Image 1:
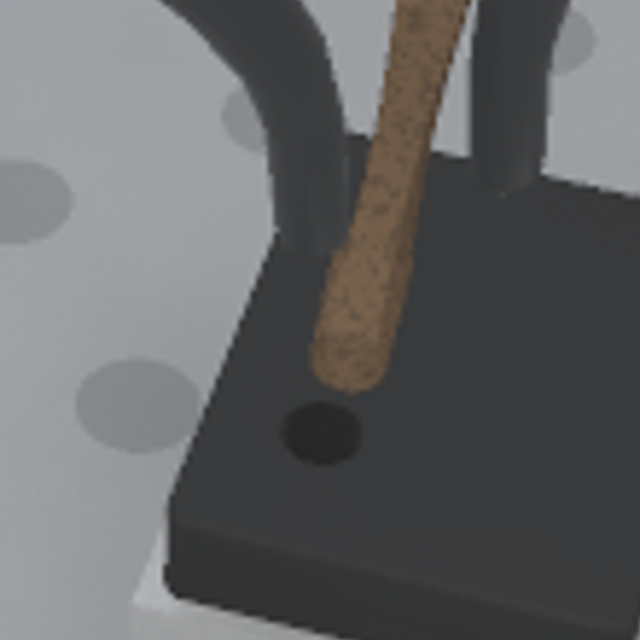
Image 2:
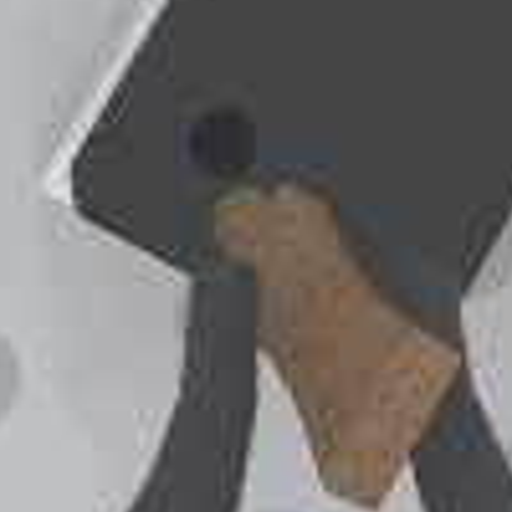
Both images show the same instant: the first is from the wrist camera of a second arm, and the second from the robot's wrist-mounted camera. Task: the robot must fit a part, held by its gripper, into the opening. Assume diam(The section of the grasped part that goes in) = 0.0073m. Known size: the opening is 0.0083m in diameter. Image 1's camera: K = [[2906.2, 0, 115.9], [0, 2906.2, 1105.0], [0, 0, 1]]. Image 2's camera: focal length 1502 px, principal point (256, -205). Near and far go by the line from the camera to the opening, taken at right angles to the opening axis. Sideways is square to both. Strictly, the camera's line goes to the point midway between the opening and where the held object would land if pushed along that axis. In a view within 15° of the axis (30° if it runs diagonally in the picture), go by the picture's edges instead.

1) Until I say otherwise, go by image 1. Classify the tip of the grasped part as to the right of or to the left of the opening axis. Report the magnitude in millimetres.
1.7 mm right
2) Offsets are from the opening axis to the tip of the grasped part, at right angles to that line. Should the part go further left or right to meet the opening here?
left
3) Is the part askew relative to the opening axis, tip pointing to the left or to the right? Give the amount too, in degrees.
5 degrees left
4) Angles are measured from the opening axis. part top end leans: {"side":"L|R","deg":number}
{"side":"R","deg":5}
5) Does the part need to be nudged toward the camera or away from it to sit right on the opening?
Away from it
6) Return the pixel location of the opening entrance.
(322, 433)
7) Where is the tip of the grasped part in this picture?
(347, 364)
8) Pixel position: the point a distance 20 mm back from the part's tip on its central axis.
(387, 202)
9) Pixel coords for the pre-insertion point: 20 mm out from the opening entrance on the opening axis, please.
(338, 282)
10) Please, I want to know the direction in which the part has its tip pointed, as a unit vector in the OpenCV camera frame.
[-0.11, 0.49, 0.86]
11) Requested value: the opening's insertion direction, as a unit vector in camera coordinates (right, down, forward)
[-0.01, 0.50, 0.87]
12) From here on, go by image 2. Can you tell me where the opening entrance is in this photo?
(224, 144)
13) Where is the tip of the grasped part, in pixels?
(244, 220)
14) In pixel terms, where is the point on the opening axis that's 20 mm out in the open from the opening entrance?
(252, 196)
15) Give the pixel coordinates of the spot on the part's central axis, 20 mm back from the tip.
(298, 293)
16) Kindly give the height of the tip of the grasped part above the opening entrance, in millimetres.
13.9
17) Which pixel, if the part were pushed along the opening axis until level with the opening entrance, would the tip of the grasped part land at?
(225, 182)
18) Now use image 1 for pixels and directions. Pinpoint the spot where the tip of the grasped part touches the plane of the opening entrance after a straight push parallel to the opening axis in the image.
(335, 466)
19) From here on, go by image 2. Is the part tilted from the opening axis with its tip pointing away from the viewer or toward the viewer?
toward
